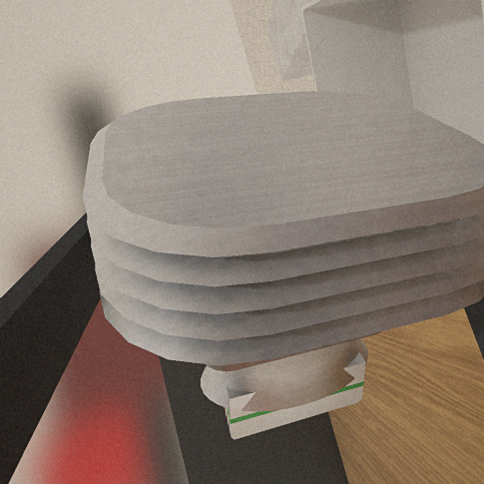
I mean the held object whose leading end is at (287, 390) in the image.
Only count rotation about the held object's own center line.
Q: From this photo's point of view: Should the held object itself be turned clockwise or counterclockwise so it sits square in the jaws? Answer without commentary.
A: clockwise

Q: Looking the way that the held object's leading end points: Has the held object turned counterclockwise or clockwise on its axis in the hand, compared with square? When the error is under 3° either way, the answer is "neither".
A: counterclockwise

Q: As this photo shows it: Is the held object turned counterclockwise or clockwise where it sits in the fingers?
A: counterclockwise

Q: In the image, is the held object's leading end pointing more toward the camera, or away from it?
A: away
